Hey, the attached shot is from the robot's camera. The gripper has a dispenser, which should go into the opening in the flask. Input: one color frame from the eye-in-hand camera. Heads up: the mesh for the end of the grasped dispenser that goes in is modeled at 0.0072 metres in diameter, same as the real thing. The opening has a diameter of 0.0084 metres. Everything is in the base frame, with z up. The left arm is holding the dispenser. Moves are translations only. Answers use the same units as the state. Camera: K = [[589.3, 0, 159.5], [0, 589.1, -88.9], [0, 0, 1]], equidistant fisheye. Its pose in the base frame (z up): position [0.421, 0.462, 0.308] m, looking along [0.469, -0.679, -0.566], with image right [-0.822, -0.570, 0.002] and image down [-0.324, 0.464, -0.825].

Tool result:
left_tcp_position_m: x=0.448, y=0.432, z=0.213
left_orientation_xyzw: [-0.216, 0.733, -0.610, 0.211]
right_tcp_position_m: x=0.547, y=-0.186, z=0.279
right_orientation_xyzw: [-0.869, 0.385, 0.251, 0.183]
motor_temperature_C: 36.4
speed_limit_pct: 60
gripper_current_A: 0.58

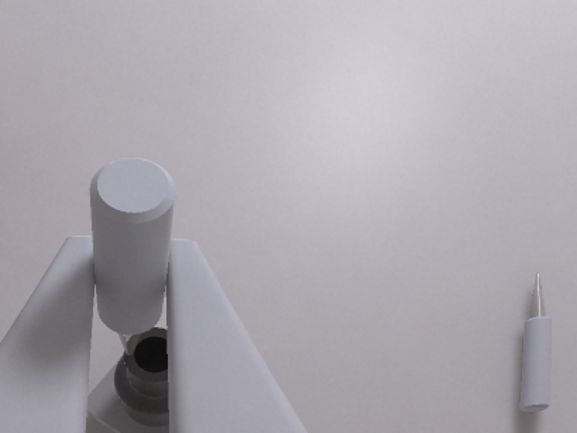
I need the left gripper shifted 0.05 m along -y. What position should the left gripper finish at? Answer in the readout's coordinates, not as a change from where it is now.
x=0.448, y=0.382, z=0.213

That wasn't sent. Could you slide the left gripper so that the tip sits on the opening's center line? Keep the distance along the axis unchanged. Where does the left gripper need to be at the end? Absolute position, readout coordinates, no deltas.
x=0.444, y=0.429, z=0.213
